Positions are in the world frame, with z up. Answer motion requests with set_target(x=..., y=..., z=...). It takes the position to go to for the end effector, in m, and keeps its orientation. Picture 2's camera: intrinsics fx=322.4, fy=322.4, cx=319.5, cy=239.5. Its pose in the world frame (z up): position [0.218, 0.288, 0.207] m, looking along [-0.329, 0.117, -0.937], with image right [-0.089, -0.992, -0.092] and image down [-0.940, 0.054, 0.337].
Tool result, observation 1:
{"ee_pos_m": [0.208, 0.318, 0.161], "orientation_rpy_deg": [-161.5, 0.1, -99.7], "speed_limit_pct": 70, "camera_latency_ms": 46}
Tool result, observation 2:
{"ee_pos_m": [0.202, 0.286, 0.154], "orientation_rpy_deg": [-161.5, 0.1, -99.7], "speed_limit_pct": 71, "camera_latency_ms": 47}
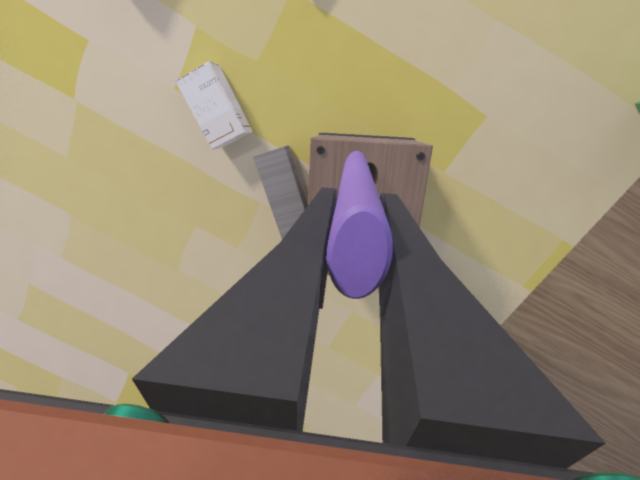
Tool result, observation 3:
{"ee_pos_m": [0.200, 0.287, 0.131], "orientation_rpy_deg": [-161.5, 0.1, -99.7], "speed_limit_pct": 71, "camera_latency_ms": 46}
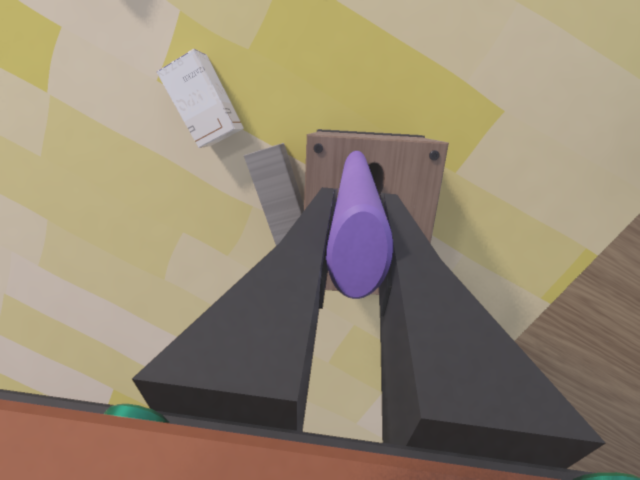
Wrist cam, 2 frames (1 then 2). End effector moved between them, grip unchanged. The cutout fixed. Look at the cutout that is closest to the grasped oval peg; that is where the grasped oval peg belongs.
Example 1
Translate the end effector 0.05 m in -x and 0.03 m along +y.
set_target(x=0.150, y=0.317, z=0.131)

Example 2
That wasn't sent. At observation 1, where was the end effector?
[0.208, 0.318, 0.161]

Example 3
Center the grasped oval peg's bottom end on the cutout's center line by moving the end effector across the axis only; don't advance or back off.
set_target(x=0.194, y=0.280, z=0.131)
